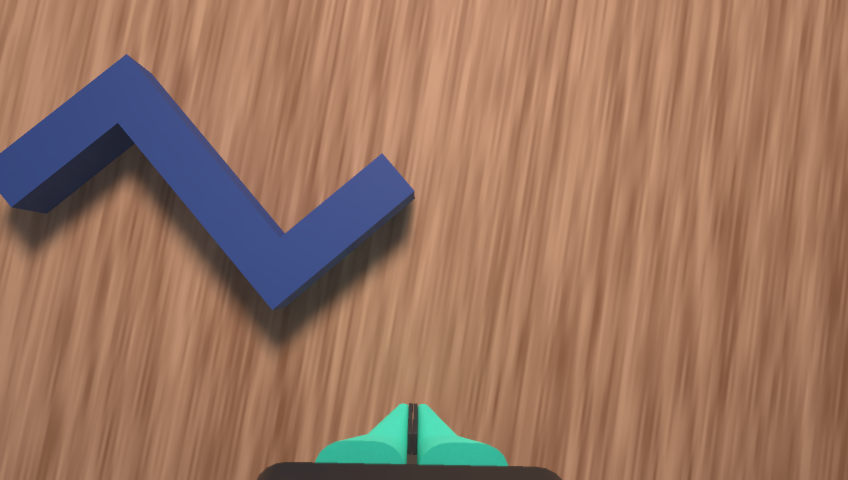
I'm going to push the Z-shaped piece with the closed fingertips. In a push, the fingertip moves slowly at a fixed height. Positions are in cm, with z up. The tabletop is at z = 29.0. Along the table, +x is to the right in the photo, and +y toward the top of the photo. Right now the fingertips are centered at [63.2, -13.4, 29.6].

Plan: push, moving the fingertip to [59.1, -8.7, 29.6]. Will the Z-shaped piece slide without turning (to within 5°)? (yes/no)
yes

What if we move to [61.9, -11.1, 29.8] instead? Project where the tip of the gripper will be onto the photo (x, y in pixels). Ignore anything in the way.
[369, 337]

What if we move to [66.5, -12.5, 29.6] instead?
[522, 381]
